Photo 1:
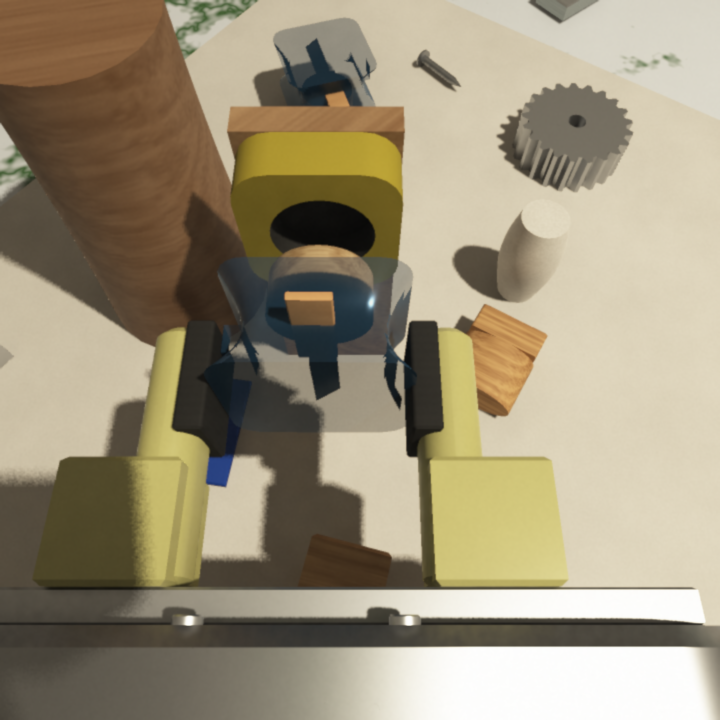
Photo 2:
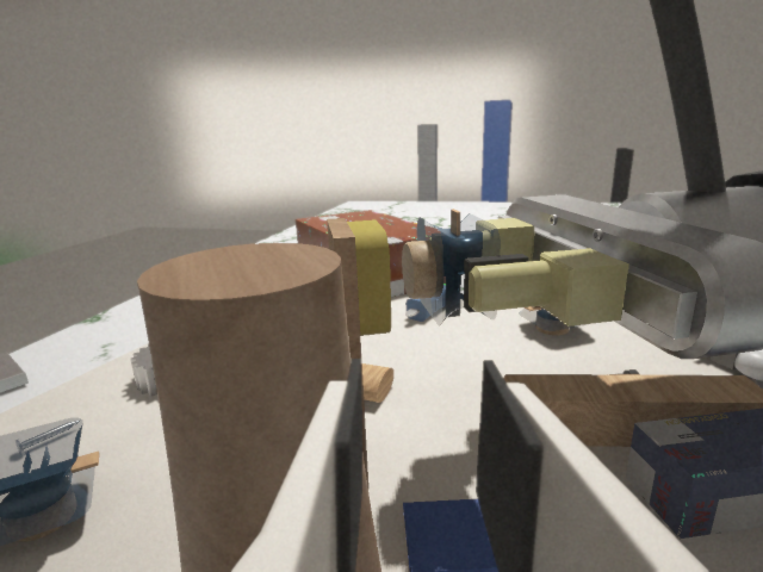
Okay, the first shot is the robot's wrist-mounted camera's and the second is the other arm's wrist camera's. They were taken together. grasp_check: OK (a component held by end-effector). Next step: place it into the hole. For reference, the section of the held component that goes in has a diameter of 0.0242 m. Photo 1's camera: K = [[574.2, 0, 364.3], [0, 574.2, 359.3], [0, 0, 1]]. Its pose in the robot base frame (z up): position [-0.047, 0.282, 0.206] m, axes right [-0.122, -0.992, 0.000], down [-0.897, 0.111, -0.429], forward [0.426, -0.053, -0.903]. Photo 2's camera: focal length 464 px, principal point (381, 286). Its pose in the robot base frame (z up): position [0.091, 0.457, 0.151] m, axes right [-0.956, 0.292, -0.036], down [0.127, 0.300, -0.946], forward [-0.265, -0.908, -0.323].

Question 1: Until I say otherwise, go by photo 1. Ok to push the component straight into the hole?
Yes. It's lined up and straight, so slide it straight in.

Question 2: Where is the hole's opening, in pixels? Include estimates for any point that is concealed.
(322, 236)

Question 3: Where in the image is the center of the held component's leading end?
(321, 275)

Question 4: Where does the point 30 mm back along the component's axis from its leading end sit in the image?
(316, 394)

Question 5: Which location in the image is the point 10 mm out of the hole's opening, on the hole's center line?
(321, 270)

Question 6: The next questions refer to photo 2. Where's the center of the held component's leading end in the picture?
(407, 270)

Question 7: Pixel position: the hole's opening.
(381, 273)

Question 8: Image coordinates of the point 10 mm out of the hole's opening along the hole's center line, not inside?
(405, 270)

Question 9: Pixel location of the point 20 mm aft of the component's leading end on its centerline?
(453, 266)

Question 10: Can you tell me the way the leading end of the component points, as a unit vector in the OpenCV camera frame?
[-0.98, 0.09, -0.15]

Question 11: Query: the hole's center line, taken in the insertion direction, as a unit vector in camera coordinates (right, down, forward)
[-0.98, 0.09, -0.15]

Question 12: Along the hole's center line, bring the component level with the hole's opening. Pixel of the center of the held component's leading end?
(381, 273)

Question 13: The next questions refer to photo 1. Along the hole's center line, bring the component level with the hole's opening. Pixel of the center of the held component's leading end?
(323, 236)
